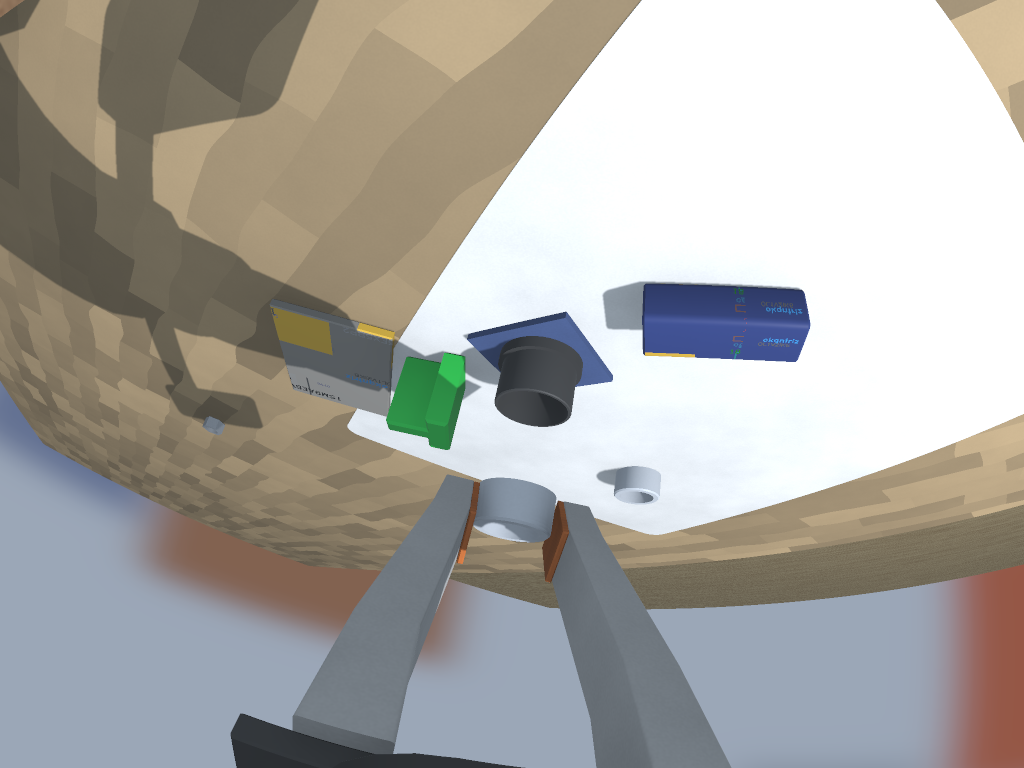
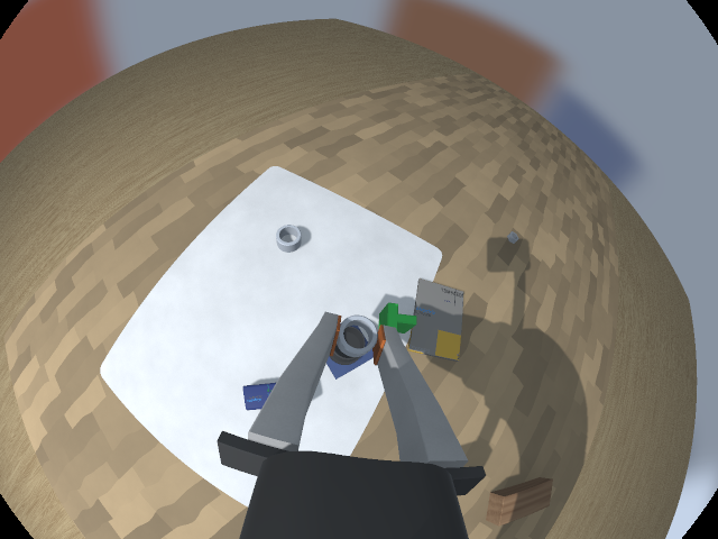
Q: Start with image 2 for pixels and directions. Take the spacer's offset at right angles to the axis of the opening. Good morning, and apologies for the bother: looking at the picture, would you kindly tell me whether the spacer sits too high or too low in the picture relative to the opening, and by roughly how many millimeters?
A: Too low, by 5.1 mm

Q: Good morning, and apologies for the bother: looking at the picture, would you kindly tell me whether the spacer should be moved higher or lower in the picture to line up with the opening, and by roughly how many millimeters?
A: Higher, by 5.1 mm

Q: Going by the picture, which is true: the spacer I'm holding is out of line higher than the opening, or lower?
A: lower
